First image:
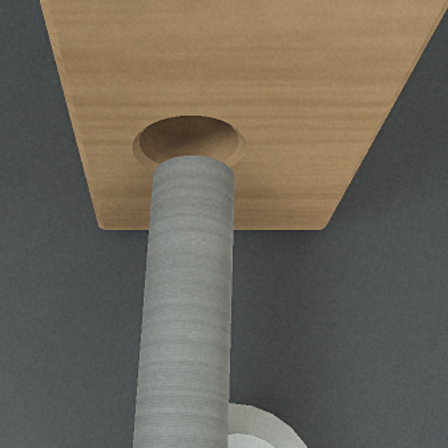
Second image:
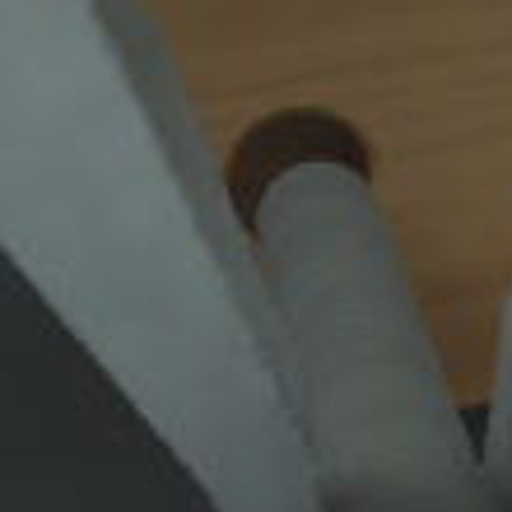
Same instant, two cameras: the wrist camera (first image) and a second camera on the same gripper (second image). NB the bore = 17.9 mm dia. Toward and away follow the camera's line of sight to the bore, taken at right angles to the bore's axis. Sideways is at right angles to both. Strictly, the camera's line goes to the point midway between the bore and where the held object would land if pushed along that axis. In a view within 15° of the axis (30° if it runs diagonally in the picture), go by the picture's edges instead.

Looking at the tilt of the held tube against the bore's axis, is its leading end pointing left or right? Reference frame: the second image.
right

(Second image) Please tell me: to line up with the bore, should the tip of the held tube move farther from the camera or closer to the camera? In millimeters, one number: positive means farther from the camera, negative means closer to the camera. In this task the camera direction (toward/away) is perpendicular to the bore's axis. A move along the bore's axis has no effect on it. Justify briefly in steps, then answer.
The second image: leading end at (318, 221), bore at (302, 188)
The first image: leading end at (193, 178), bore at (188, 149)
Let g be the gap along the axis, d the offset away from the second image's camera, and s the offset to the right in the second image
s ≈ 0.2 mm
In the second image it looks 4.3 mm out along the axis: 0.37 g + 0.93 d = 4.3
In the first image it looks 5.2 mm out along the axis: 0.85 g + 0.52 d - 0.11 s = 5.2
Solving: g = 4.4 mm, d = 2.9 mm
Final answer: -2.9

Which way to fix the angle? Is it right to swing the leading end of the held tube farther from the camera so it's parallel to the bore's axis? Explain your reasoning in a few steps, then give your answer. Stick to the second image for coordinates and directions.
Leading end at (318, 221)
50 mm back along its center line: (369, 403)
If it were straight, that would be at (398, 416)
The difference has a component of 22.8 px closer to the camera
At about 9.12 px/mm, that's 22.8 / 9.12 = 2.5 mm
Its back end leans asin(2.5 / 50) = 3° that way, so its leading end points farther from the camera
Final answer: no
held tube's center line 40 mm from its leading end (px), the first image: (182, 395)
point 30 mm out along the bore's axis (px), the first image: (189, 308)
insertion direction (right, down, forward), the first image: [0.01, -0.96, 0.29]
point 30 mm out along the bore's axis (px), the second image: (343, 288)
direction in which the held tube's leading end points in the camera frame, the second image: [-0.13, -0.52, 0.85]
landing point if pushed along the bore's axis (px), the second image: (312, 208)
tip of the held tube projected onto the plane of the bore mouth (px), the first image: (193, 157)

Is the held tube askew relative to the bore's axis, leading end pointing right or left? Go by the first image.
right

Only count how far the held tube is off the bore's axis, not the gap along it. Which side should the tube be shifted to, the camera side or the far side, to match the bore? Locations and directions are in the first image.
The camera side, 2.8 mm.

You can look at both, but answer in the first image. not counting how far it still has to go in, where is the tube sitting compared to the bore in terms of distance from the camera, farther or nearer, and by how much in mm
farther, 2.8 mm
